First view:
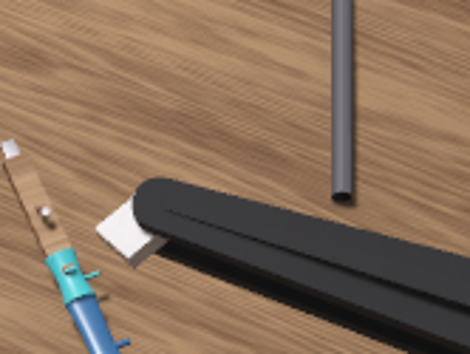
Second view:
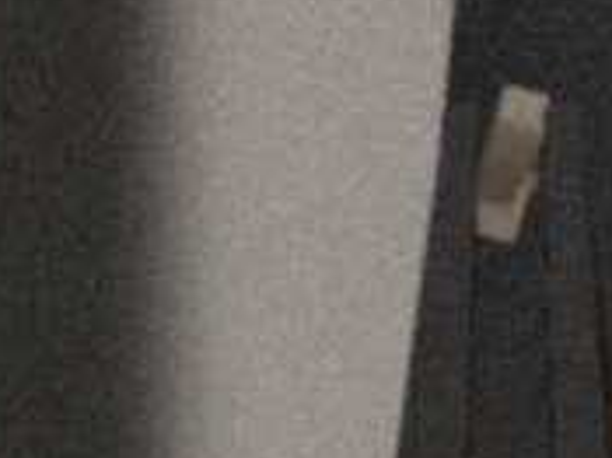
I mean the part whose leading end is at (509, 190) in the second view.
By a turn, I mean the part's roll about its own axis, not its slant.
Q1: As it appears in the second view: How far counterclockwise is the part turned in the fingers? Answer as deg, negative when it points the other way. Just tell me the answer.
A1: -16
